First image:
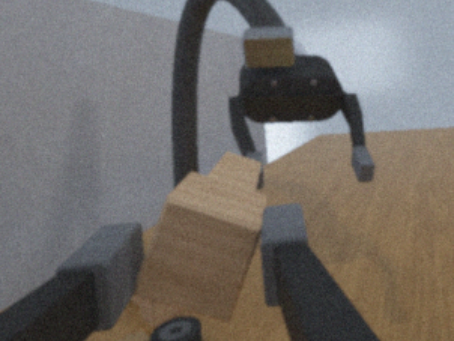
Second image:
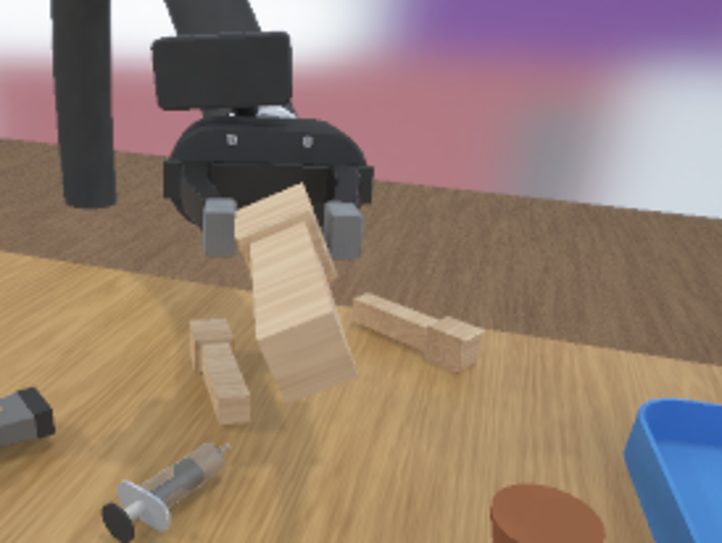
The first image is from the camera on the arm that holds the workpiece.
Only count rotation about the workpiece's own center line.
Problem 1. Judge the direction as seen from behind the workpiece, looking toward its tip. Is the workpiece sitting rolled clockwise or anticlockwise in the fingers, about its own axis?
clockwise
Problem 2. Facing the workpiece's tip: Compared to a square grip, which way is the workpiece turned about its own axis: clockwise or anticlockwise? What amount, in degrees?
24° anticlockwise
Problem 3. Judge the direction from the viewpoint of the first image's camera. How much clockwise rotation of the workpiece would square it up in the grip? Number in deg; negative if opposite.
-24
